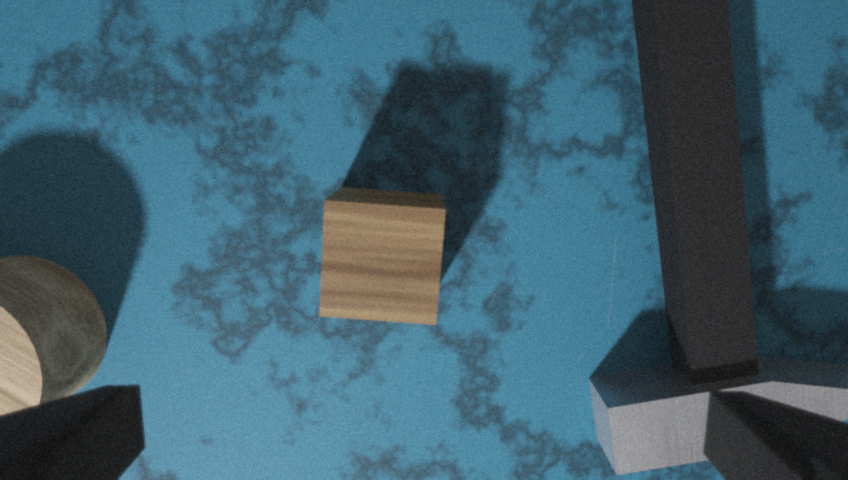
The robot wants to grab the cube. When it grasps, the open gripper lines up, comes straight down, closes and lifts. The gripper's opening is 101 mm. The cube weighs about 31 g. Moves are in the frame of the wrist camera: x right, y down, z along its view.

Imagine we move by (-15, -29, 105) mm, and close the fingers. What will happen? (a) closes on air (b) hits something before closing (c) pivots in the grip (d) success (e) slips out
d

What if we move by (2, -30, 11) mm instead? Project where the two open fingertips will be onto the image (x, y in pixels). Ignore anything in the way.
(178, 249) and (690, 254)

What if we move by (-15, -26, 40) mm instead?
(158, 262) and (571, 265)

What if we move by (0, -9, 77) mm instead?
(257, 316) and (590, 319)

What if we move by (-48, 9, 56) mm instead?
(60, 389) and (432, 392)

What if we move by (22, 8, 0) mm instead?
(267, 460) and (829, 466)

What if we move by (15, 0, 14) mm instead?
(248, 396) and (747, 401)
